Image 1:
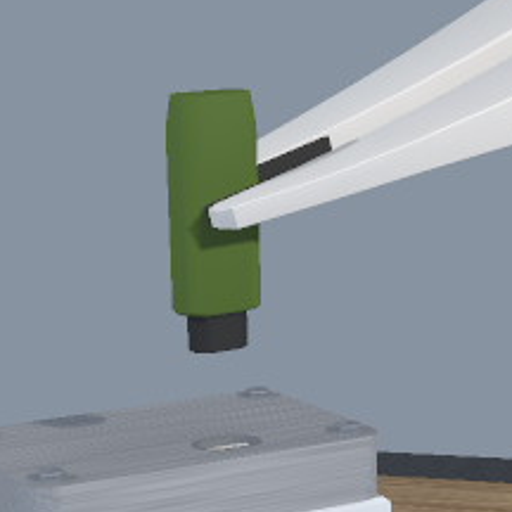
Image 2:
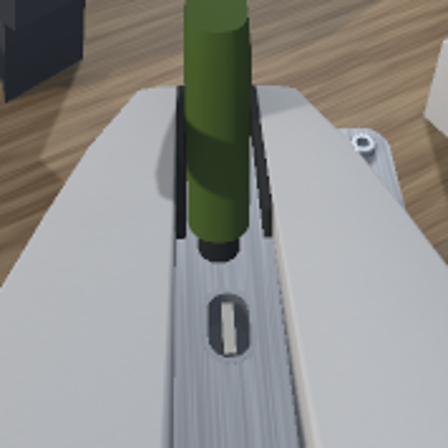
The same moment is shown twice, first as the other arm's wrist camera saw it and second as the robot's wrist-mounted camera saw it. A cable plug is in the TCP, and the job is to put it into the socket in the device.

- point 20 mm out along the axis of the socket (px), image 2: (230, 244)
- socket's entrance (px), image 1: (226, 442)
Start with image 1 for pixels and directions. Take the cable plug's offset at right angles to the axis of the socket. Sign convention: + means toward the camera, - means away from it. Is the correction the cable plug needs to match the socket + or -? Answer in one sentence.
The correction is -.
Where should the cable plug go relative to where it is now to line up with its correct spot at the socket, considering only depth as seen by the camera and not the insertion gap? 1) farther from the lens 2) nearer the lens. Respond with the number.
1
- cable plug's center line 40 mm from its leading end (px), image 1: (211, 131)
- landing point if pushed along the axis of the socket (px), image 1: (219, 447)
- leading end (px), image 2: (218, 234)
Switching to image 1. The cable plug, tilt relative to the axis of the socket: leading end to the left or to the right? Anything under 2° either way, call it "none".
none
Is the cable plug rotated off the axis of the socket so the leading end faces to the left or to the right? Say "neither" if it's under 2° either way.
neither
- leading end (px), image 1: (218, 347)
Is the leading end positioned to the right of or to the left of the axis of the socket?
left
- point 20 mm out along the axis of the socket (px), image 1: (226, 338)
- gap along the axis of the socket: 19 mm
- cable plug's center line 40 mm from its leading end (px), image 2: (216, 37)
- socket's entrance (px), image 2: (228, 324)
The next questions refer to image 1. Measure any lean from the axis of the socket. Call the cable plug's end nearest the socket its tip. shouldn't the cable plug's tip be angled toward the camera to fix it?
yes
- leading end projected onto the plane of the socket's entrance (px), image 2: (217, 310)
